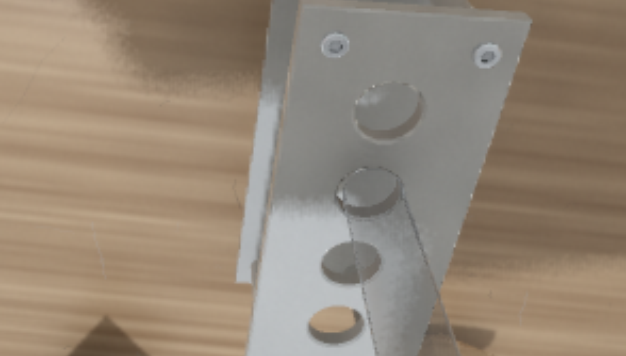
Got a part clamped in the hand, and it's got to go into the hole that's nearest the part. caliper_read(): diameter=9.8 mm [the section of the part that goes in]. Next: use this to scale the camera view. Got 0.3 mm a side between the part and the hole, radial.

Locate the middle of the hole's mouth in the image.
(369, 194)
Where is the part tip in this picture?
(372, 190)
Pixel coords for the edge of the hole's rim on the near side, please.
(361, 170)
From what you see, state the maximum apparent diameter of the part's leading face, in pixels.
55 px
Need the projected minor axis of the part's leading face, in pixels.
44 px
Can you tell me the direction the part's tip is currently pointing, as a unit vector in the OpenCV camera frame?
[0.04, -0.49, 0.87]
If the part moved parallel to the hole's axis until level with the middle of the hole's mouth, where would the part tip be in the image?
(370, 184)
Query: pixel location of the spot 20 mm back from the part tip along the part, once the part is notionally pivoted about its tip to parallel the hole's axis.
(399, 280)
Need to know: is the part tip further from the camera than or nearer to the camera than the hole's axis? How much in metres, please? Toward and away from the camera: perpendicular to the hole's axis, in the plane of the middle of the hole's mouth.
Nearer, 0.0020 m
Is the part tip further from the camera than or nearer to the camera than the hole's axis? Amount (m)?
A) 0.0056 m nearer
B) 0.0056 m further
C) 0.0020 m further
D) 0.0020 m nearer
D
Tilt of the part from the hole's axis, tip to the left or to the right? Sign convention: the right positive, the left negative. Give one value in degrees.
1
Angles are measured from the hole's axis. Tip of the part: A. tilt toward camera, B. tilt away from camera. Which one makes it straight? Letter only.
A
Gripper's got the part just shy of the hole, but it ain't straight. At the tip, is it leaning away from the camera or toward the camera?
Away
